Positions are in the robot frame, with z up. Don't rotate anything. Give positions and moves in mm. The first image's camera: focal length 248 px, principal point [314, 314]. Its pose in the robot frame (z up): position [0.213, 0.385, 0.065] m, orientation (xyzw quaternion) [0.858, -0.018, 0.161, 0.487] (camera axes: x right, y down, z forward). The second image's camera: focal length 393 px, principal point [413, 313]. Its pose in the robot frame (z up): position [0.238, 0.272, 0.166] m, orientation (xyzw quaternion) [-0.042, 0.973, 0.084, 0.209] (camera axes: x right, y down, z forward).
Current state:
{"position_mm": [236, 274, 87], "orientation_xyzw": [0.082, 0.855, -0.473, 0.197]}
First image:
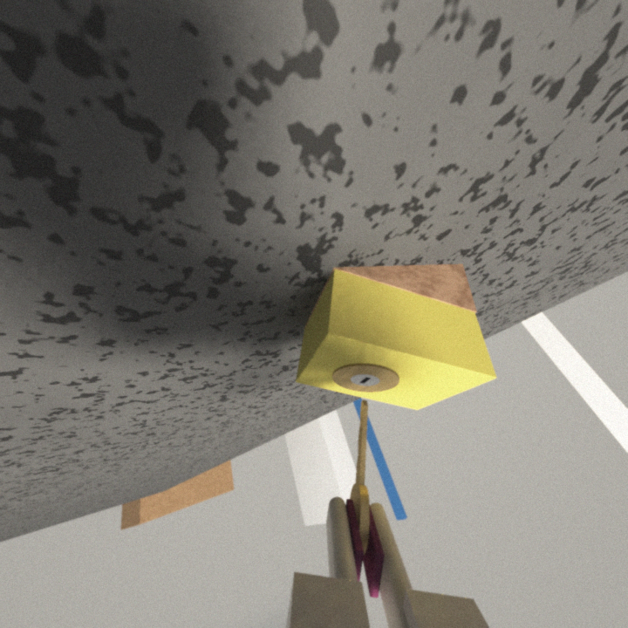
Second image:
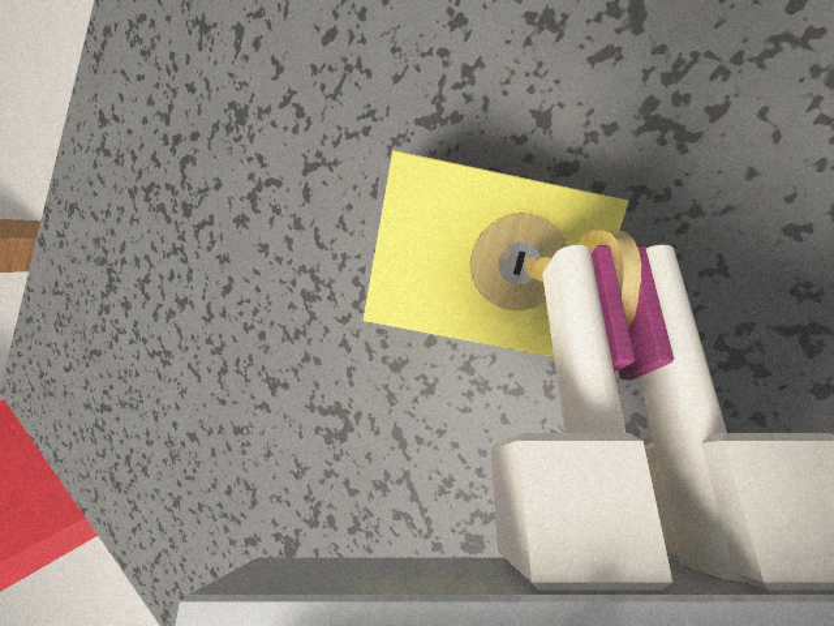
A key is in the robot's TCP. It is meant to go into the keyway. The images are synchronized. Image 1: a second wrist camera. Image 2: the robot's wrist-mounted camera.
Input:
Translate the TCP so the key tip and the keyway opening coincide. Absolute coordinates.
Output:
[240, 275, 79]

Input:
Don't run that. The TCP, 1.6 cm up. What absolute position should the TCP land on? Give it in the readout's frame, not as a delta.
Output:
[236, 274, 103]
